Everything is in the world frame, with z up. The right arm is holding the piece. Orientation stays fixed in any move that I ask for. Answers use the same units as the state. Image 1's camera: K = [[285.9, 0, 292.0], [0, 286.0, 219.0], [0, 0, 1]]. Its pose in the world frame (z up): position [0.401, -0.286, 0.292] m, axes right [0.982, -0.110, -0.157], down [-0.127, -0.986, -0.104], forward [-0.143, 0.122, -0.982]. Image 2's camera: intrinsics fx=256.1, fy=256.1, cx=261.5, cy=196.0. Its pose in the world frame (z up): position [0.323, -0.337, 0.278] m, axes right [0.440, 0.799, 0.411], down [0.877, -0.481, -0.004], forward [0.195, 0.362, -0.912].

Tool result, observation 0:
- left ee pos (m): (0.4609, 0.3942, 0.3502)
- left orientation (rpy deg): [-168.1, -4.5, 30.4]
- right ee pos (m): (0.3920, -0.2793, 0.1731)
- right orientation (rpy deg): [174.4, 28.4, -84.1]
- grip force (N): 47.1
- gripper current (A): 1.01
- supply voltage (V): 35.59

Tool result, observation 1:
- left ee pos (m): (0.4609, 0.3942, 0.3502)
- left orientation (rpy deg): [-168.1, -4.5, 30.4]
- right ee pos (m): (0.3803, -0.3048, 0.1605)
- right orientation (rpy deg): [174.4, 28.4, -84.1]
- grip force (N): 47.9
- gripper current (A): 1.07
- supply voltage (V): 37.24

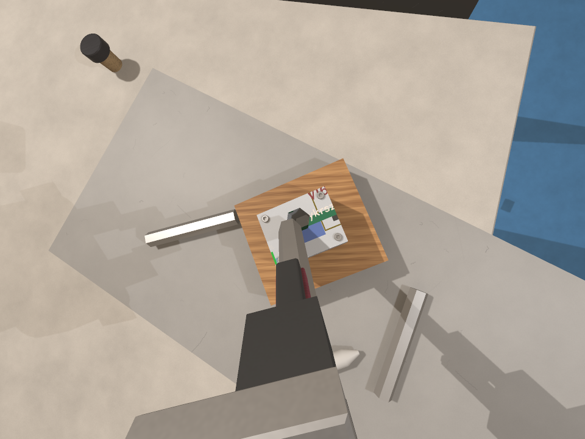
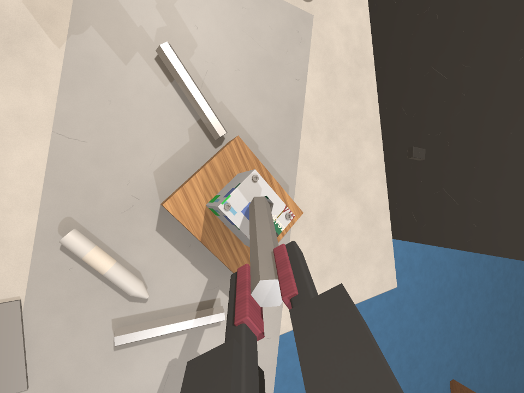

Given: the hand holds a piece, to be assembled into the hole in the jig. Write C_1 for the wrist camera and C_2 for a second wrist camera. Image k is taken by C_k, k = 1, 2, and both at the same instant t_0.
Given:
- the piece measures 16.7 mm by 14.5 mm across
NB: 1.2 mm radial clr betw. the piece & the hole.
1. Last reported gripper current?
1.07 A
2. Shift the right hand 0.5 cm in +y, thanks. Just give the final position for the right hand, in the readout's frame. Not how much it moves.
(0.3803, -0.2998, 0.1605)
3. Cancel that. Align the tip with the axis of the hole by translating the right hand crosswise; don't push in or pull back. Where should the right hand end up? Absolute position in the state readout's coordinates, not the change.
(0.3858, -0.2982, 0.1605)
